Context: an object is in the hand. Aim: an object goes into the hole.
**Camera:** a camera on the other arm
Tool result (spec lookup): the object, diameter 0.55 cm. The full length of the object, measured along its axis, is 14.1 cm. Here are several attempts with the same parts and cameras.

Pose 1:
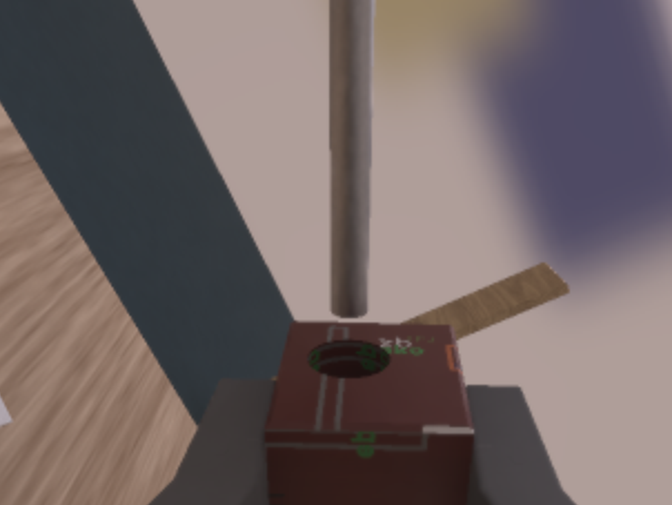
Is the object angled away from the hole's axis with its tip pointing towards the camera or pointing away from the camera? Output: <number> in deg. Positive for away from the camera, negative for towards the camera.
0.0
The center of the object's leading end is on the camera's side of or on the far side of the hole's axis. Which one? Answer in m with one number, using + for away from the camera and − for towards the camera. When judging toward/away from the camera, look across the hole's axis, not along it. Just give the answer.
0.000
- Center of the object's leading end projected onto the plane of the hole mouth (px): [348, 358]

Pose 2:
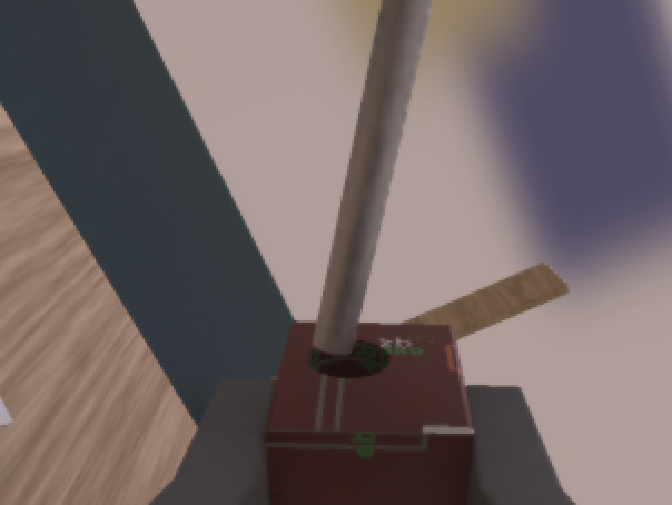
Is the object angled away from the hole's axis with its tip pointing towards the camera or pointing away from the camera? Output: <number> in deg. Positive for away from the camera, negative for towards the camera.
-2.2
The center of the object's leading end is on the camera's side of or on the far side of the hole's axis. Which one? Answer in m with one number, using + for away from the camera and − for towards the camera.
-0.012
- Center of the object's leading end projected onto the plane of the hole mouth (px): [333, 395]

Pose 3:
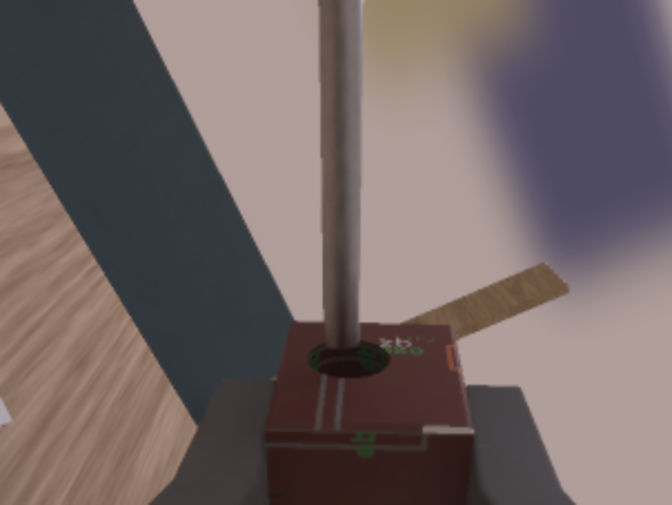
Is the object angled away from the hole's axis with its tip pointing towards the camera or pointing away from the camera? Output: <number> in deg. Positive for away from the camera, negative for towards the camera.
-0.4
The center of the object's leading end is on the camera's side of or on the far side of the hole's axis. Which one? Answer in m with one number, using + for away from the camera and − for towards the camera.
0.002
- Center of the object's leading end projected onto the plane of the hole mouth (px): [341, 351]

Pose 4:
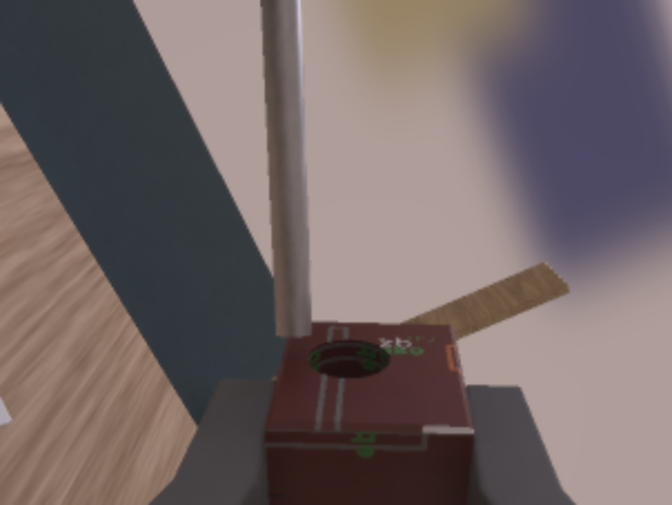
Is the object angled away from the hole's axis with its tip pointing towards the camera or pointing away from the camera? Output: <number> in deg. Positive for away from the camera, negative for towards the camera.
-17.4
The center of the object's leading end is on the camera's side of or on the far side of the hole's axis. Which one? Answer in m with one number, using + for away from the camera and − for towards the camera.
0.001
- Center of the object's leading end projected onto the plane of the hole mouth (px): [294, 355]
